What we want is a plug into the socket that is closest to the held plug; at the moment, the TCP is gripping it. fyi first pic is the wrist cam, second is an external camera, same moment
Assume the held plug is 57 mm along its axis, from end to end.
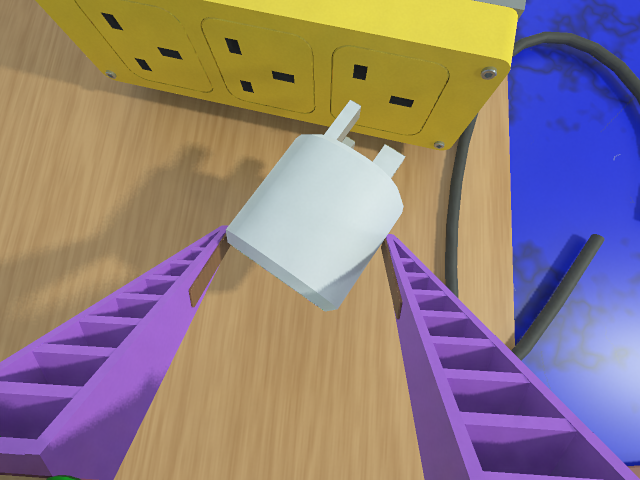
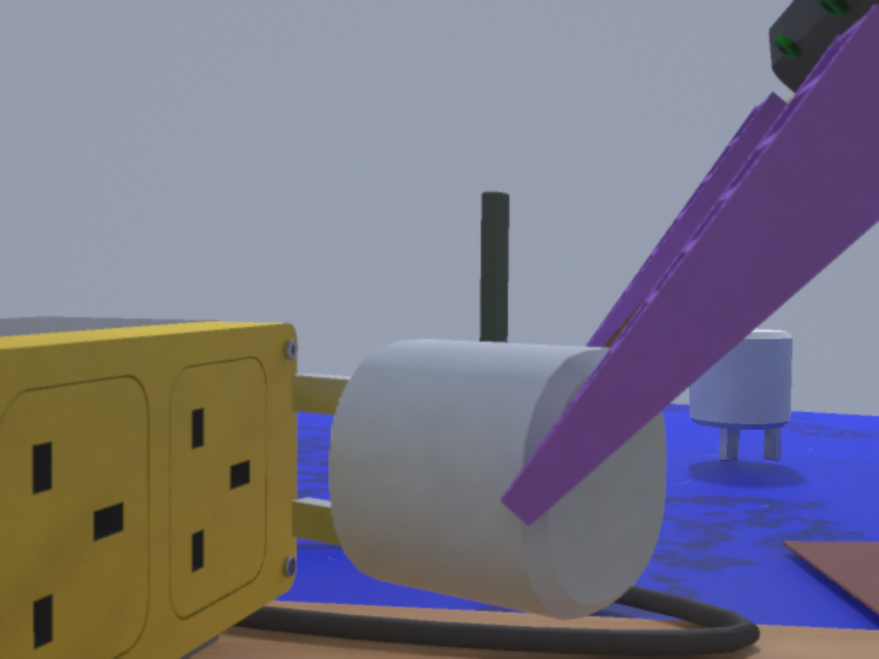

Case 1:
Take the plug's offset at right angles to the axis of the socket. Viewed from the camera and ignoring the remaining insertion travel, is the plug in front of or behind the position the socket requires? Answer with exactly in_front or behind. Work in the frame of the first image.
in_front
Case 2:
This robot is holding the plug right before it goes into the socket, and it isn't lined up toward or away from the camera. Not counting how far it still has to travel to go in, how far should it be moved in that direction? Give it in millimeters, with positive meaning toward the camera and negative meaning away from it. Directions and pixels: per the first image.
-7.1 mm
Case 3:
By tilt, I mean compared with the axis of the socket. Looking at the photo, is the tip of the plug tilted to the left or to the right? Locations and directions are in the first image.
To the right.
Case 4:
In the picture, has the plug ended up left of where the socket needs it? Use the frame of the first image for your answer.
No
